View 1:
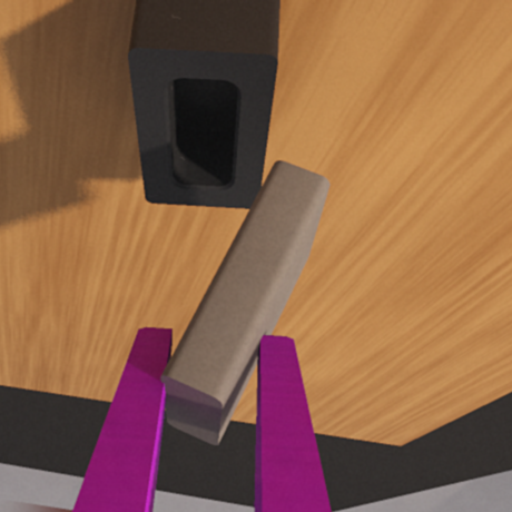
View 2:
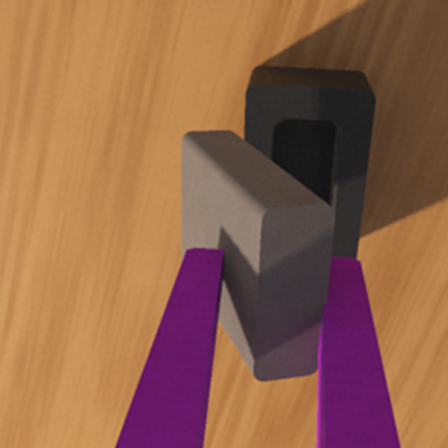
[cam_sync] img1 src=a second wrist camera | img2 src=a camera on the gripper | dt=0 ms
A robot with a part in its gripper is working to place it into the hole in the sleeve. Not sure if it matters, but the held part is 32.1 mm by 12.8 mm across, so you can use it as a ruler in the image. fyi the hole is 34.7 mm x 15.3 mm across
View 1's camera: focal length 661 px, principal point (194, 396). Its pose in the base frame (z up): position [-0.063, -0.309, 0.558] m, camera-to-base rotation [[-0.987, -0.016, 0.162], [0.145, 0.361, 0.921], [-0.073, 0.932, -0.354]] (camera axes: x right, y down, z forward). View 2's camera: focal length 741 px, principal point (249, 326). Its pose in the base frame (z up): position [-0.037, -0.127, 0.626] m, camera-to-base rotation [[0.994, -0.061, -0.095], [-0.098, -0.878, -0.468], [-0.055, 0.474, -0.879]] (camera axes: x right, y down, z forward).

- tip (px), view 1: (292, 214)
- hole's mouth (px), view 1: (202, 140)
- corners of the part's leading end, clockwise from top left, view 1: (274, 157), (331, 179), (307, 261), (260, 242)
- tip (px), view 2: (208, 201)
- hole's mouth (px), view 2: (303, 190)
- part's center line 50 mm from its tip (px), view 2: (285, 289)
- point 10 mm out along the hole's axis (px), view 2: (303, 203)
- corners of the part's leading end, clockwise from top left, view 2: (181, 131), (237, 129), (232, 263), (181, 268)
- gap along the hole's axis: 18.0 mm
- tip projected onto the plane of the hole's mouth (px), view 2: (216, 177)
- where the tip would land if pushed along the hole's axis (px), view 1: (294, 151)

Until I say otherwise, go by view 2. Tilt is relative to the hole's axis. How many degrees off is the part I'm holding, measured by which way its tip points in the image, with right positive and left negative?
-21.2°

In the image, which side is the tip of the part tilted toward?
Left

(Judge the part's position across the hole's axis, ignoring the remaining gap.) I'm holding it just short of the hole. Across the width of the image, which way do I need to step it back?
To the right.

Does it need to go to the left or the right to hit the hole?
right

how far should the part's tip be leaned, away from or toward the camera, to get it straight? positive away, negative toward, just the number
-3.3°
